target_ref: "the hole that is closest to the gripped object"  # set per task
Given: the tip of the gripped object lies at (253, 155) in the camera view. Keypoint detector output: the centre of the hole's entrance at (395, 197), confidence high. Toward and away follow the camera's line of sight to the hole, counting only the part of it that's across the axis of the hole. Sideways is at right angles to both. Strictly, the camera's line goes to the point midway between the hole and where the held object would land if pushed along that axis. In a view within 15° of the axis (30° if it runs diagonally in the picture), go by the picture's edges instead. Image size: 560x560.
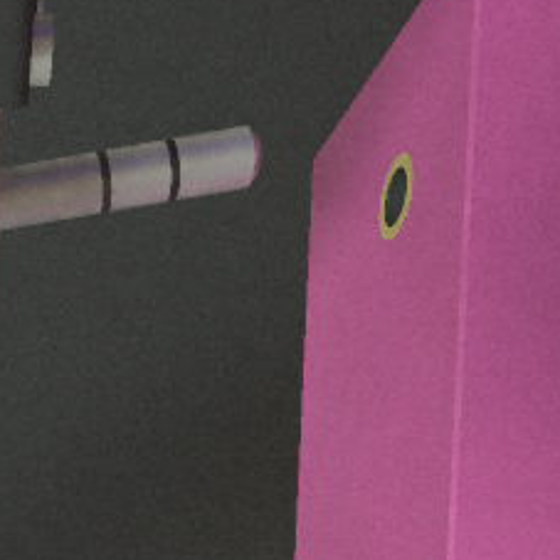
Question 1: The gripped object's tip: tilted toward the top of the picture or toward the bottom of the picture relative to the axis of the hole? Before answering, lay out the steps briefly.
Tip at (253, 155)
20 mm back along its center line: (74, 186)
If it were straight, that would be at (72, 158)
The difference has a component of 28.2 px toward the bottom of the picture
At about 9.76 px/mm, that's 28.2 / 9.76 = 2.9 mm
Its rear end leans asin(2.9 / 20) = 8° that way, so its tip points toward the top of the picture
Answer: Up
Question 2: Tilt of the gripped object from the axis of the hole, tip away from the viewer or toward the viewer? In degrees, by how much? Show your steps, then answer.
If it were straight, the gripped object would be seen about 79° from end-on
It's seen about 71° from end-on
Its rear end leans 79 - 71 = 8° toward the viewer, so its tip points away from the viewer
Answer: 8 degrees away
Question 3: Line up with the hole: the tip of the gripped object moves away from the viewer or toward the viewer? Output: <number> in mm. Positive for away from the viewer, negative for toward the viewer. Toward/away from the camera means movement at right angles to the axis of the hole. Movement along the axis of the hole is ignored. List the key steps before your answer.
Tip at (253, 155), hole at (395, 197)
Gap along the axis ≈ 19.9 mm
Pushed straight in, it lands at (443, 152)
Its miss has a component of 38.4 px toward the viewer
Scale that way ≈ 3.32 px/mm
Offset = 38.4 / 3.32 = 11.6 mm
Answer: 11.6
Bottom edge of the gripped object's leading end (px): (253, 177)
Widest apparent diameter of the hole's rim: 62 px
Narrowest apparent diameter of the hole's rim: 20 px
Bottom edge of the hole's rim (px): (389, 227)
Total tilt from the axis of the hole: 11 degrees
